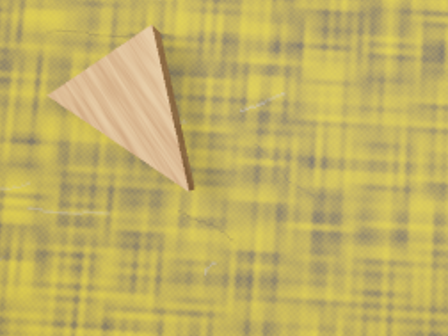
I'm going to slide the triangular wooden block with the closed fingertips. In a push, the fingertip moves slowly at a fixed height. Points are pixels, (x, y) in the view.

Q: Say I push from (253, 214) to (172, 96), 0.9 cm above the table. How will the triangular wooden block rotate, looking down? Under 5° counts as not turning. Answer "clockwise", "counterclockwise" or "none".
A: none
